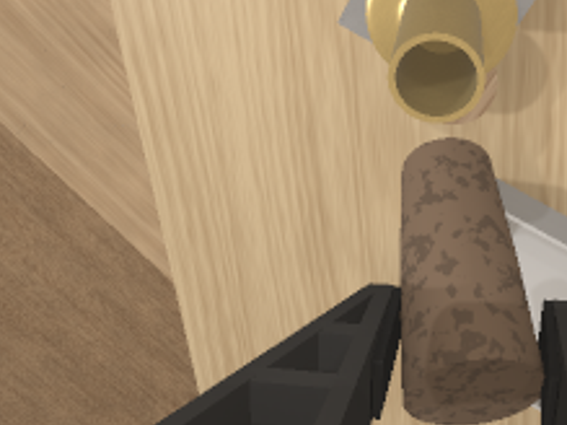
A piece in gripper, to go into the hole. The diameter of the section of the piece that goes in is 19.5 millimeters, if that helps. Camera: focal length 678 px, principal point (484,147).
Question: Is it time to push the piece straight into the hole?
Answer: No. Tilt the piece's tail end 7 deg left and 16 deg toward the camera, pivoting on its leading end. Shift the piece 3.4 mm left. Then slide it straight in.
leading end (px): (447,169)
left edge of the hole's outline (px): (395,76)
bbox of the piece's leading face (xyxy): [402, 137, 491, 199]
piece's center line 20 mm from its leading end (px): (457,257)
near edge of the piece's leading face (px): (451,137)
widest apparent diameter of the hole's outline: 82 px
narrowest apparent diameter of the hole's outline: 76 px
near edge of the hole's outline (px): (438,40)
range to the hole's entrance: 16.5 cm
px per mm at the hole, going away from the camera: 3.8
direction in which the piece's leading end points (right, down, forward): [-0.13, -0.71, 0.70]
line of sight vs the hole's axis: 23 deg
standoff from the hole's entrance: 42.2 mm
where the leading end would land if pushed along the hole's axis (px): (450,81)
